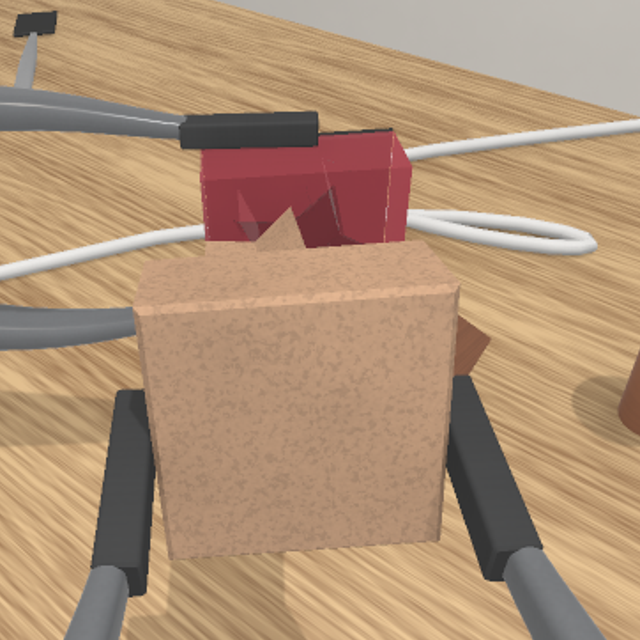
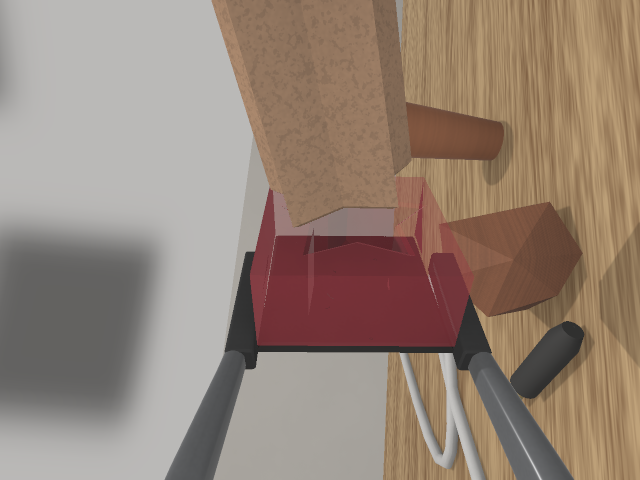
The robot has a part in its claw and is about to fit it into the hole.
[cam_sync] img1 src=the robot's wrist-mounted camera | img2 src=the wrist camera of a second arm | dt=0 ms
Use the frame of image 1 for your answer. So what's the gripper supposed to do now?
Tilt the part's back end 2° to the left and 13° further from the camera, pivoting on its tip. Move the part 9.4 mm to the right and 5.4 mm further from the camera. Then slide it straight in.
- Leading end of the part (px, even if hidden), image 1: [269, 277]
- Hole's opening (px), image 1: [305, 262]
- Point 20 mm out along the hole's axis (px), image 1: [313, 306]
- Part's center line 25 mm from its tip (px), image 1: [277, 317]
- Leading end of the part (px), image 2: [341, 189]
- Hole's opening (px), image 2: [353, 216]
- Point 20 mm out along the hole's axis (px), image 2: [358, 144]
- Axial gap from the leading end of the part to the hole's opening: 13.0 mm
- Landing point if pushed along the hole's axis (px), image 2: [339, 236]
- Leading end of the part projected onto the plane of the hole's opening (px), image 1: [266, 250]
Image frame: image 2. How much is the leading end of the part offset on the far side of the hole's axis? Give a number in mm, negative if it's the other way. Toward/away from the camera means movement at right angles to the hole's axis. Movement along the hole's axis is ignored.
-10.3
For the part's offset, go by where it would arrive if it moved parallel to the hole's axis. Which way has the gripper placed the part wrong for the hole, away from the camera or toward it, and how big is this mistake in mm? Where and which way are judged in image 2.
Toward the camera, 10.3 mm.
